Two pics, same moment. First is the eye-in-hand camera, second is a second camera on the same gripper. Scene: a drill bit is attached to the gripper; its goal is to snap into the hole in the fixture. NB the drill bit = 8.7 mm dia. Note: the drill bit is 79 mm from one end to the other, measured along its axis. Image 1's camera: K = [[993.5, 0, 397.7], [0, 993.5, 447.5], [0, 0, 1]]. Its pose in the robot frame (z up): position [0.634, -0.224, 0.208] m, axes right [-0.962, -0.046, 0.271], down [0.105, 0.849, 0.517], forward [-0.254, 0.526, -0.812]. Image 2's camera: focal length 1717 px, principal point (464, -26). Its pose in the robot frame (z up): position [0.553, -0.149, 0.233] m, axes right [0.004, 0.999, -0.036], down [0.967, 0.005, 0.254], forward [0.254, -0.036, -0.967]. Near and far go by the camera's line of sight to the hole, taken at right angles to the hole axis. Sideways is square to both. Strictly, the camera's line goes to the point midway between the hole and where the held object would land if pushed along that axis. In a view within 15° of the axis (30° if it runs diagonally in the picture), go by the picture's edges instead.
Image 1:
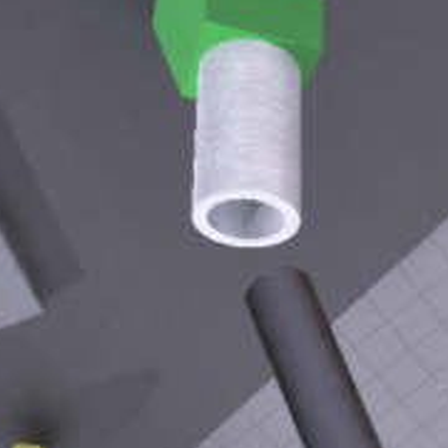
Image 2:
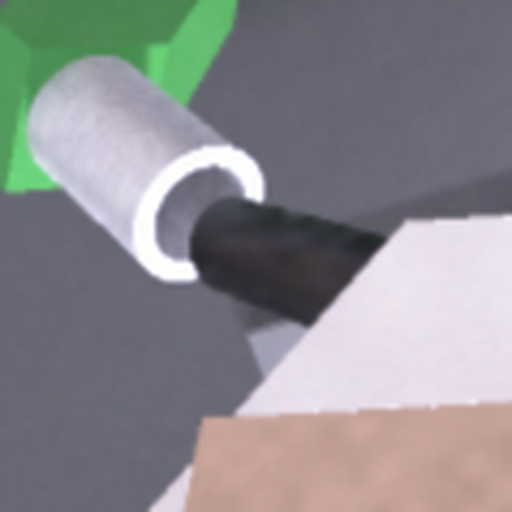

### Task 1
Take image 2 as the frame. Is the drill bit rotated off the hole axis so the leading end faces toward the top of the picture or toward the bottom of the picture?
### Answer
Down
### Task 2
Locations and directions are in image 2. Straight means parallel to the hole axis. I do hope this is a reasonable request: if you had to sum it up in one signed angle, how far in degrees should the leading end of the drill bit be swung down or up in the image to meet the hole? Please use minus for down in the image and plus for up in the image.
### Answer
+9°
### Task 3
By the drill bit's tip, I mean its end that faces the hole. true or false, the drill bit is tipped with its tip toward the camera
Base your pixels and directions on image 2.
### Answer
false
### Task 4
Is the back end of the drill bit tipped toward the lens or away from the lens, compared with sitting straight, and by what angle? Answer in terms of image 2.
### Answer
Toward the lens, 19°
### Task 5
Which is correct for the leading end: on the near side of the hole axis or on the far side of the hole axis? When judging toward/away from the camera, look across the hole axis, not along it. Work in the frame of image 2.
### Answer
Near side
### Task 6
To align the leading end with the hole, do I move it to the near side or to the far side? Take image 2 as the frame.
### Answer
Far side
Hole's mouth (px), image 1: (246, 220)
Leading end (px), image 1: (275, 284)
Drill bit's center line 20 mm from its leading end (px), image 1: (332, 422)
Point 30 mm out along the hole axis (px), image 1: (241, 436)
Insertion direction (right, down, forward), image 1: [-0.03, -0.95, 0.31]
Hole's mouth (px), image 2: (200, 214)
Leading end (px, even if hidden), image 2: (229, 242)
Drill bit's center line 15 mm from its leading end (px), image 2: (307, 269)
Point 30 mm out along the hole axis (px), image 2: (384, 373)
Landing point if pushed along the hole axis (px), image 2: (168, 190)
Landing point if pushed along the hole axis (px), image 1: (276, 208)
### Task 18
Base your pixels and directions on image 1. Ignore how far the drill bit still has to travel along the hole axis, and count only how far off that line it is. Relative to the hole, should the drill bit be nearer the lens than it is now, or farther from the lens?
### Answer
Farther
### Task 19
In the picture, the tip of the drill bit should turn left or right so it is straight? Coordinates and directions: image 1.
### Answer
right
